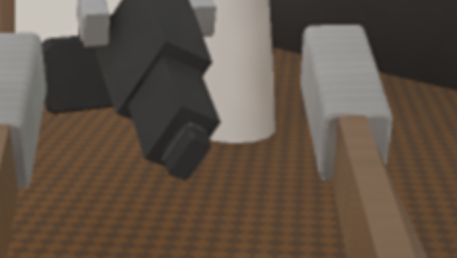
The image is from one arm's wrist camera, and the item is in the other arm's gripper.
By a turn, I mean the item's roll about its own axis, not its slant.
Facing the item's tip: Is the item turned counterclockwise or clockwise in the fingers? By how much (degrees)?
29.9 degrees clockwise
